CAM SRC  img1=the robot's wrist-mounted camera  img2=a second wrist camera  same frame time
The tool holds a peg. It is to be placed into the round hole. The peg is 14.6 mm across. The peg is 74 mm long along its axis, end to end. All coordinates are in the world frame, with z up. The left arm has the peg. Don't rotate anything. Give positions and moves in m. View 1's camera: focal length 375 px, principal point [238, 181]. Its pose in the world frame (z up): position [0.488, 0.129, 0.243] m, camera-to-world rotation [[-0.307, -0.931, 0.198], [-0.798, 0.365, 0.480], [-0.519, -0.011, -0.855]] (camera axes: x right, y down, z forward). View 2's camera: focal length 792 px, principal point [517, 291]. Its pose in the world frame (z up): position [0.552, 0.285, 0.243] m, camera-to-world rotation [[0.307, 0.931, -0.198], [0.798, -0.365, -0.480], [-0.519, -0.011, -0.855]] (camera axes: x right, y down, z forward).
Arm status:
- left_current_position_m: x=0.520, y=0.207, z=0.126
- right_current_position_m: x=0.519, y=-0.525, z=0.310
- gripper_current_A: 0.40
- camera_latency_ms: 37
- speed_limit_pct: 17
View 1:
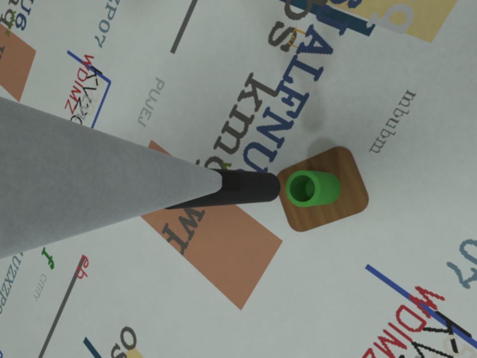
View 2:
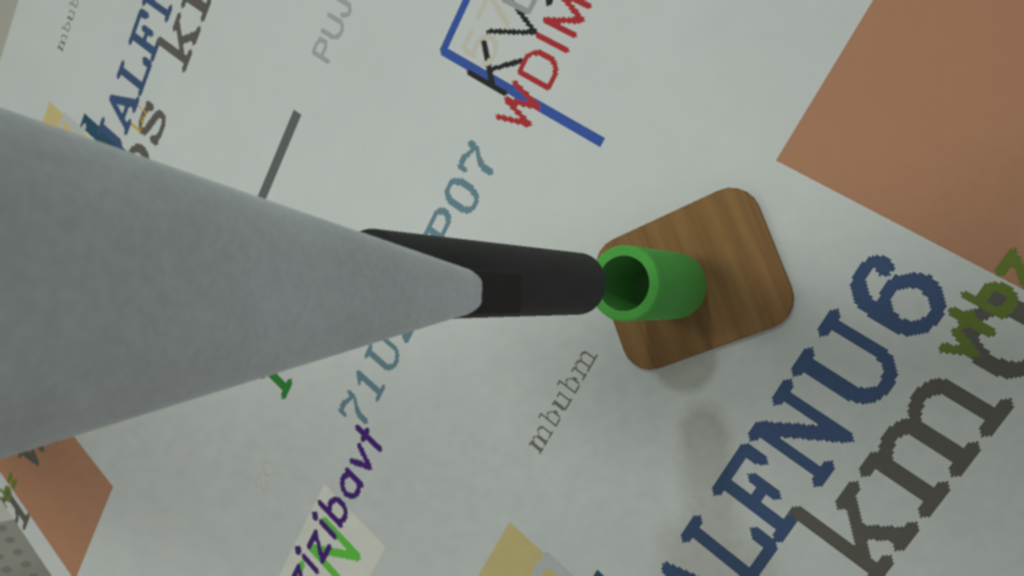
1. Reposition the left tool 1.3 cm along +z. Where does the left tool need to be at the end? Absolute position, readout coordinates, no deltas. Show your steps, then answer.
Now at x=0.520, y=0.207, z=0.126
Move by x=0.000, y=0.000, z=0.013
x: 0.520 + 0.000 = 0.520
y: 0.207 + 0.000 = 0.207
z: 0.126 + 0.013 = 0.139
Final answer: x=0.520, y=0.207, z=0.139
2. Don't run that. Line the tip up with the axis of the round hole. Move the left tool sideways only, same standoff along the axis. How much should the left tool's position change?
x=-0.002, y=-0.004, z=0.000
